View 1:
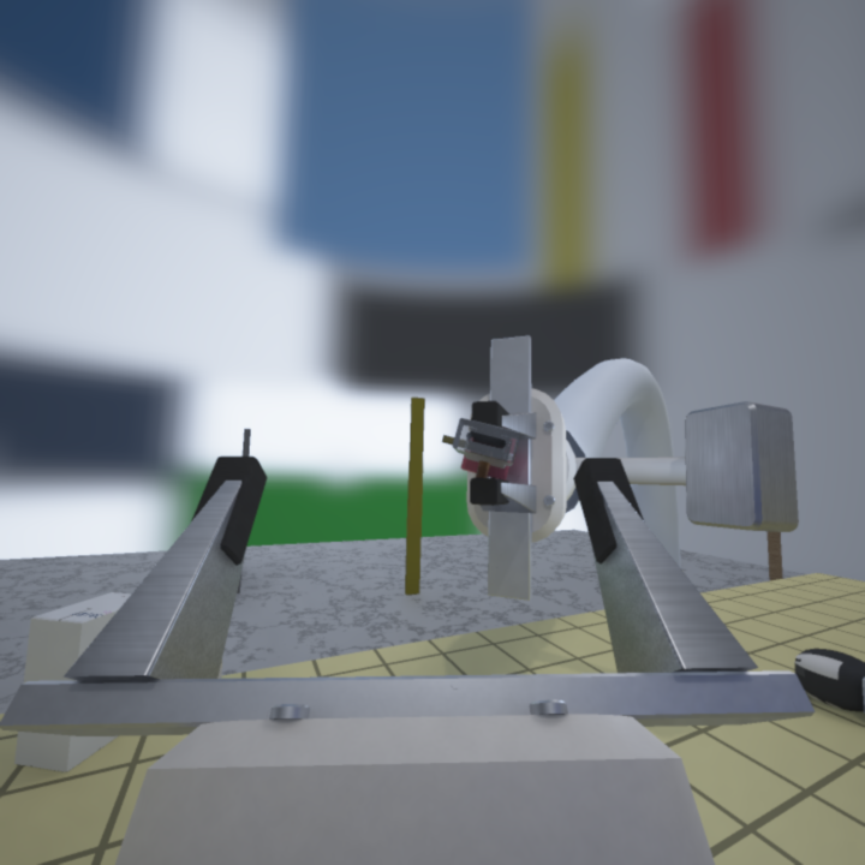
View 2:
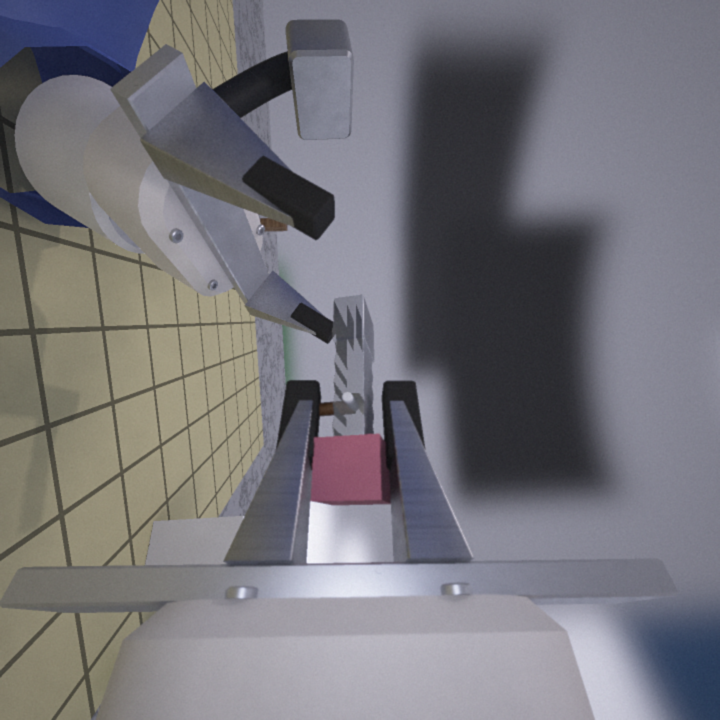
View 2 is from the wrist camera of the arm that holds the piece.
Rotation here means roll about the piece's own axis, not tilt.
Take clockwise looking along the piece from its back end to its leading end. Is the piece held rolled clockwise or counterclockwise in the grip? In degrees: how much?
counterclockwise, 14°
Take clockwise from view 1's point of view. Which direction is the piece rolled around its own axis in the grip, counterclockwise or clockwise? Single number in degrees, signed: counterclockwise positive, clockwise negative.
-14
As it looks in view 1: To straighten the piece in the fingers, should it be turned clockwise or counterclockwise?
counterclockwise
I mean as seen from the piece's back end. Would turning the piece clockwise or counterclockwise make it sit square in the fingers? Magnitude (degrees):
clockwise, 14°
